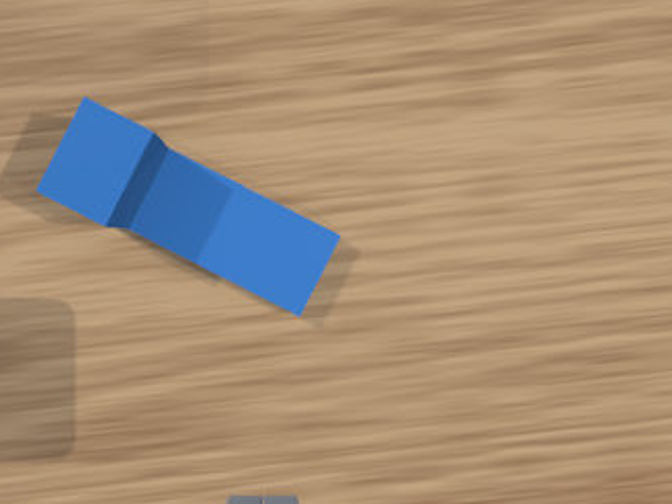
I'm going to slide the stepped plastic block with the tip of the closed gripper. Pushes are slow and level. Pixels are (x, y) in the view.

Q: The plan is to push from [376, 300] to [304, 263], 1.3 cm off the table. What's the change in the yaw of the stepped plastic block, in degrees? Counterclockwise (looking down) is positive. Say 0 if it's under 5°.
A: 0

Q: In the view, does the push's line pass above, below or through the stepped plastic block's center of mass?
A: Through it

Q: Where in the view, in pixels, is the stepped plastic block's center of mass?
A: [168, 198]

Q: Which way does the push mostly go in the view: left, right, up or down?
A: left
